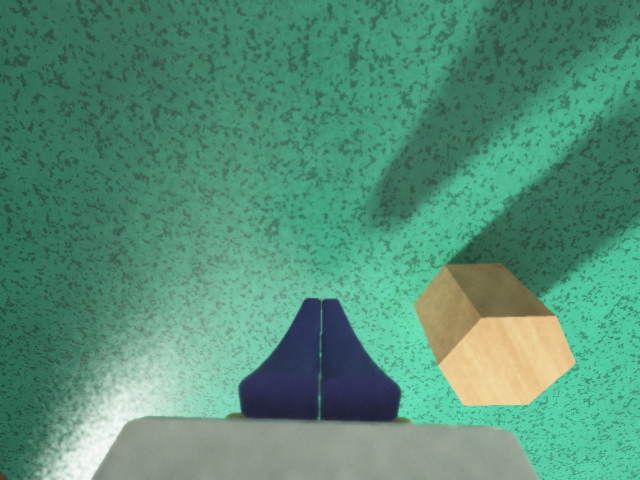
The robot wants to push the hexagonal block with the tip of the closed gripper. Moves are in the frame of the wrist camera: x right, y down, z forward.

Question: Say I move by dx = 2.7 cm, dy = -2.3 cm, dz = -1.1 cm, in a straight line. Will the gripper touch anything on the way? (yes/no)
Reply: no
